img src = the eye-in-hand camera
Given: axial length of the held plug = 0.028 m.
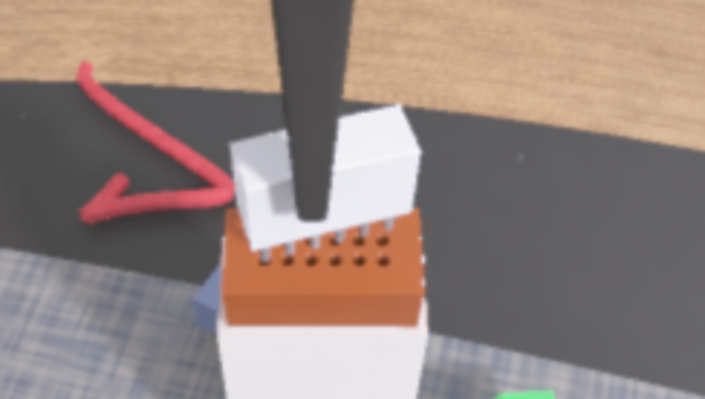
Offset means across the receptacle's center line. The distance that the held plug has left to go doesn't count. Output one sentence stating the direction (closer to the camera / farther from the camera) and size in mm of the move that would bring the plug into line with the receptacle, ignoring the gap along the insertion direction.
Move it 3.9 mm farther from the camera.
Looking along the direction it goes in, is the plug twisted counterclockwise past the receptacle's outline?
Yes.
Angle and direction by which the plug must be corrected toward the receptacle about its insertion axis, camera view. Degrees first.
16° clockwise
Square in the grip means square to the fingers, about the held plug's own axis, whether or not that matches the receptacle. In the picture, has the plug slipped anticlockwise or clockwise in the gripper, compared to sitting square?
anticlockwise
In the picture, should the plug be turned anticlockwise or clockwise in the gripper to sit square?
clockwise
